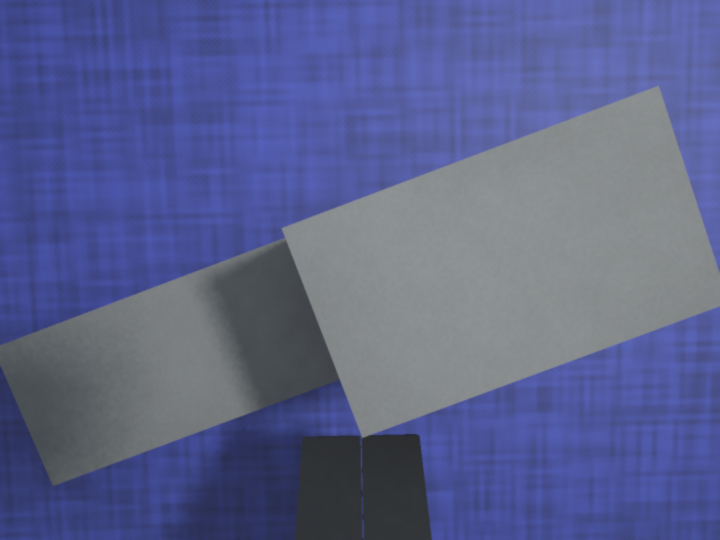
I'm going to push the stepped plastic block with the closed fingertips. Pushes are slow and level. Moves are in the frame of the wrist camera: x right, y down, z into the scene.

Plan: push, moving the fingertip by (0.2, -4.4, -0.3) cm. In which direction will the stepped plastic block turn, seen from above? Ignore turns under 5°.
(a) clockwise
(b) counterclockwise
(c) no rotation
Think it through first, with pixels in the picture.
The push goes from (361, 462) to (372, 265).
In the picture, it goes mostly up.
The center of mass is at (384, 286). Projected to the push's height, it's at (387, 292).
The push's line passes left of the center of mass.
Pushing up, left of the center of mass, turns it clockwise.
Answer: a

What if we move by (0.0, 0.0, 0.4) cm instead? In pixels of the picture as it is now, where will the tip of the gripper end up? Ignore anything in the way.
(361, 454)

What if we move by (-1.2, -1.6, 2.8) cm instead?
(317, 367)

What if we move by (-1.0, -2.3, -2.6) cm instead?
(305, 385)
